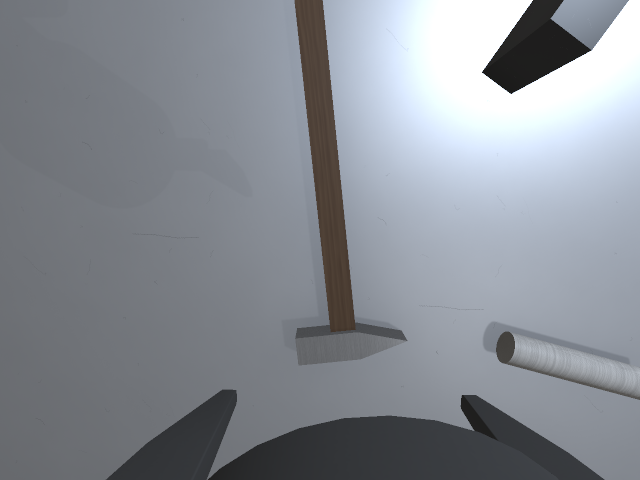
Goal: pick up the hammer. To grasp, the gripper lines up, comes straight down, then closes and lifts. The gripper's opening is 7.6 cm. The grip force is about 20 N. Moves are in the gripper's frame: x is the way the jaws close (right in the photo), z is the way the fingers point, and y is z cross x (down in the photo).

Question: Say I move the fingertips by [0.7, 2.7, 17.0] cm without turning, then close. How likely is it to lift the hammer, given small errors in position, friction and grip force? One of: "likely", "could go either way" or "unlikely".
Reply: likely

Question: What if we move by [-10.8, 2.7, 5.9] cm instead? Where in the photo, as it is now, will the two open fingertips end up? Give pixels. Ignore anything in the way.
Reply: [54, 376] and [202, 379]

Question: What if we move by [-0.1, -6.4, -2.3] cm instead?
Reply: [209, 210] and [509, 215]

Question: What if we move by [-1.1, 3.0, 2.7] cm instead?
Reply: [227, 425] and [406, 429]

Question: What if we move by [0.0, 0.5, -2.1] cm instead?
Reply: [219, 452] and [487, 458]

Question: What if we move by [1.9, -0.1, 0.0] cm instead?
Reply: [292, 394] and [517, 399]

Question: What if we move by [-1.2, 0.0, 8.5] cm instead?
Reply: [251, 314] and [384, 316]

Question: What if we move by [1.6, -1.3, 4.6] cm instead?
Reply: [294, 315] and [459, 319]
